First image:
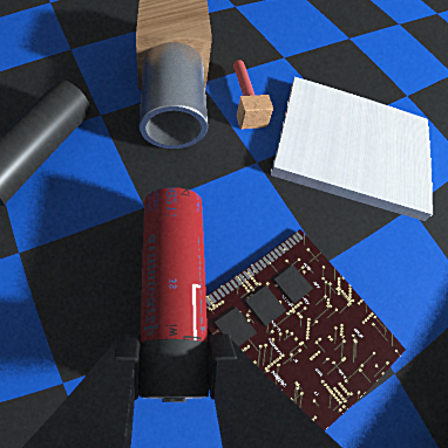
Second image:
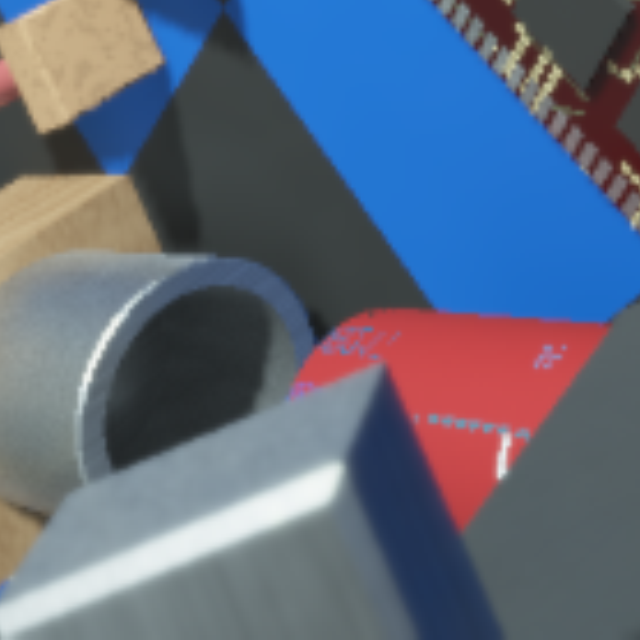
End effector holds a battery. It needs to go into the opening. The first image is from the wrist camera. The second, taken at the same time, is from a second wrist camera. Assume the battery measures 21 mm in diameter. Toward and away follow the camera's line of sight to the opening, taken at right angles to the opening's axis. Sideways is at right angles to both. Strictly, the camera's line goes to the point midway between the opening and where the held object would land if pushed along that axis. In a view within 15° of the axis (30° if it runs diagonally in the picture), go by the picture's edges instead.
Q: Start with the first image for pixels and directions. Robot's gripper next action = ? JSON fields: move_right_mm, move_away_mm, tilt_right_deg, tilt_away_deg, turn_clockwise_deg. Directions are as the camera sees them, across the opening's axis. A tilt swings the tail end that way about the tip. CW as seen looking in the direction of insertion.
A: {"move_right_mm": 0.4, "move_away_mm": -0.3, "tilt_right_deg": 0, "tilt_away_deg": 0, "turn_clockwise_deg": 0}
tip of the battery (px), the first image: (173, 201)
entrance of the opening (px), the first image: (173, 128)
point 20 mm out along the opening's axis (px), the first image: (173, 169)
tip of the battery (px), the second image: (374, 427)
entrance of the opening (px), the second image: (205, 397)
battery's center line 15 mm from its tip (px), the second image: (463, 442)
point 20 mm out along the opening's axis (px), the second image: (296, 413)
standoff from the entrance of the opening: 34.0 mm
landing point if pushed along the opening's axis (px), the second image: (208, 398)
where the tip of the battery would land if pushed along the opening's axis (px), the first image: (172, 129)
